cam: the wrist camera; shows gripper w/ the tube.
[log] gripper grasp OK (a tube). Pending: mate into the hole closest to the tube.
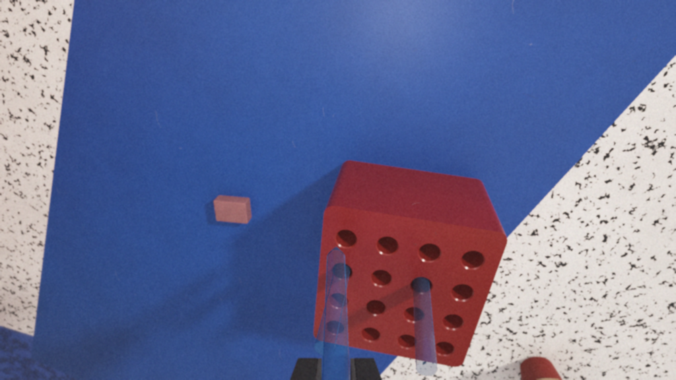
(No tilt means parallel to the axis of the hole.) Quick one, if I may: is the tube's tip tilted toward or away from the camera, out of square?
Away
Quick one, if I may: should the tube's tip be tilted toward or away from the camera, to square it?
Toward
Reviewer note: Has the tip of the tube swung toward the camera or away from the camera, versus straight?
The tip has swung 5° away from the camera.
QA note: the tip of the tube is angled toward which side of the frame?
Left
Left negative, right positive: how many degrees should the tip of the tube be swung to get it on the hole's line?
8°
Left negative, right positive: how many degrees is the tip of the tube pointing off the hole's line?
-8°
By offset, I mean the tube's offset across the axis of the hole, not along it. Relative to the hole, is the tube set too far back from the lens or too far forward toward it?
Too far forward toward the lens, 1.0 mm.
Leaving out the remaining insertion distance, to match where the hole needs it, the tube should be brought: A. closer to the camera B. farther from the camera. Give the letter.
B
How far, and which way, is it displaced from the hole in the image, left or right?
3.7 mm left
